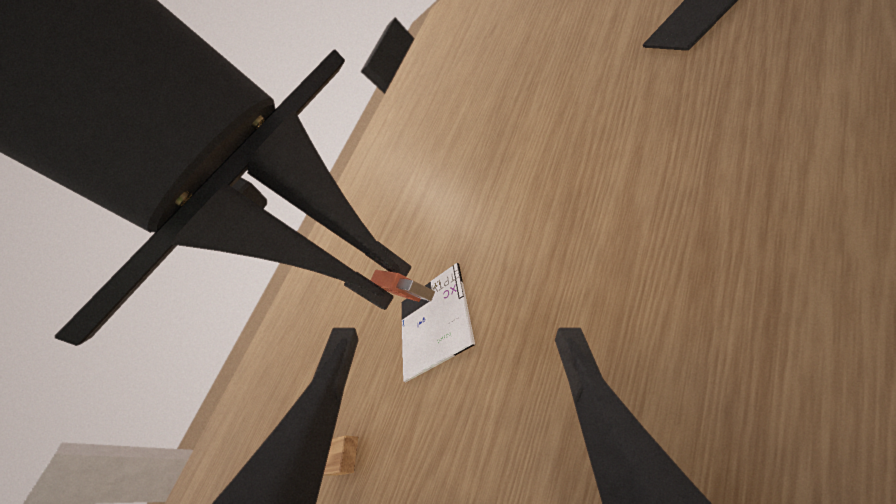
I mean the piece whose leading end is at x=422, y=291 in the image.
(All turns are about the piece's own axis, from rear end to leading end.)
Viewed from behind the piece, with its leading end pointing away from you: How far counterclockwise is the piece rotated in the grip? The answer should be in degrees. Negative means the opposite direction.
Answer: -9
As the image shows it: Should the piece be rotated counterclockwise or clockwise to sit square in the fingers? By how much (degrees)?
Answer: Clockwise, 9 deg
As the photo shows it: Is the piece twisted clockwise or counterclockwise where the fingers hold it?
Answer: Counterclockwise
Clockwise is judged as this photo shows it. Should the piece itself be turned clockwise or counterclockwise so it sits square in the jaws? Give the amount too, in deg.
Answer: Clockwise, 9 deg
